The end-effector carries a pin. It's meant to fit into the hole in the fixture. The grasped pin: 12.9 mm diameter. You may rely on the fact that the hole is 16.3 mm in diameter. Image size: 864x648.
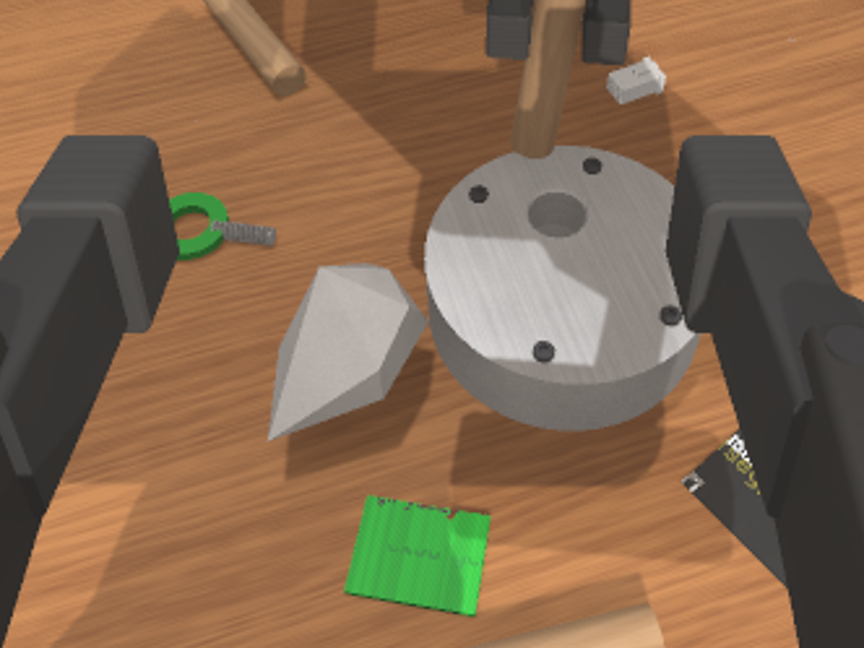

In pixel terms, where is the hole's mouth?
(557, 212)
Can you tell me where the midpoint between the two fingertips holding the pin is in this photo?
(556, 38)
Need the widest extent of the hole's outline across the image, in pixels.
58 px
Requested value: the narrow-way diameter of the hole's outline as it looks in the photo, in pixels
45 px
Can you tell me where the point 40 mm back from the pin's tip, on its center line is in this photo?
(554, 31)
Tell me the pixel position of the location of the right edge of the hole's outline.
(586, 215)
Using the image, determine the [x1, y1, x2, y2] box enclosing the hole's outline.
[528, 190, 586, 235]
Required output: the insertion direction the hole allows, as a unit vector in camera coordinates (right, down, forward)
[0.01, 0.64, 0.77]
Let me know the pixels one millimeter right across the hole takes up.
3.5
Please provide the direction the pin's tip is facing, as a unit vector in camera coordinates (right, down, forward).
[-0.10, 0.72, 0.69]
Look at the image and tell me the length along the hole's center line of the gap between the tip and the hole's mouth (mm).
5.6 mm
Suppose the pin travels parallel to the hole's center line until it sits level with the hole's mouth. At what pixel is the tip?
(531, 156)
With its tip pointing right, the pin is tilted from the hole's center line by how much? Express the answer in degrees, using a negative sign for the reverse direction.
-5
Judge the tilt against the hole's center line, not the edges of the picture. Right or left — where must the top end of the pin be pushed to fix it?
It must be pushed to the left.
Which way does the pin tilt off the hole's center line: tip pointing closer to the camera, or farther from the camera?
Closer
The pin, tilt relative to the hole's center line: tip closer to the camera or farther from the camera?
Closer
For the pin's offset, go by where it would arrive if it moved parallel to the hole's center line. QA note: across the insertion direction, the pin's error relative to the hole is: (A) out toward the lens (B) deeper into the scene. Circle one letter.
B
